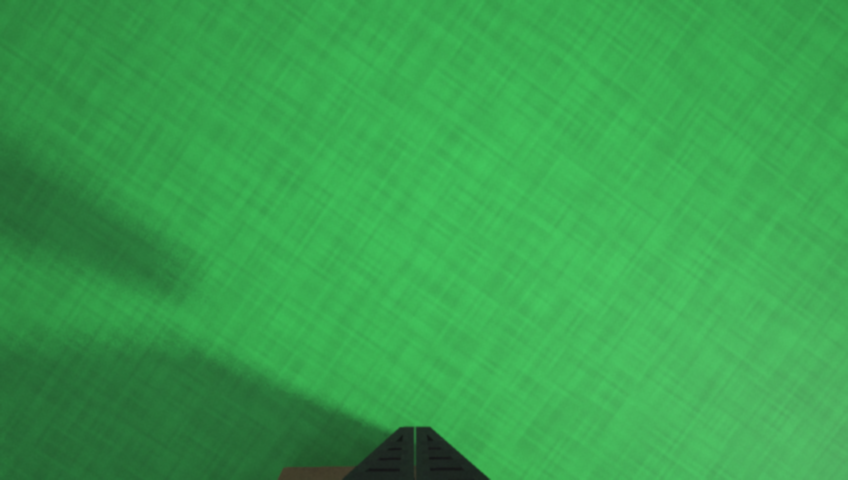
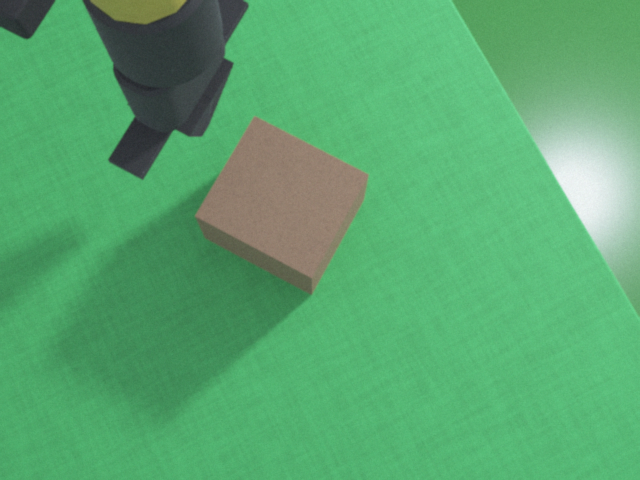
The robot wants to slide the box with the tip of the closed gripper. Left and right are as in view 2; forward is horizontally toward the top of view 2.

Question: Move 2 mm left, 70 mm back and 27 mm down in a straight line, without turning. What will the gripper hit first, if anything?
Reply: The box
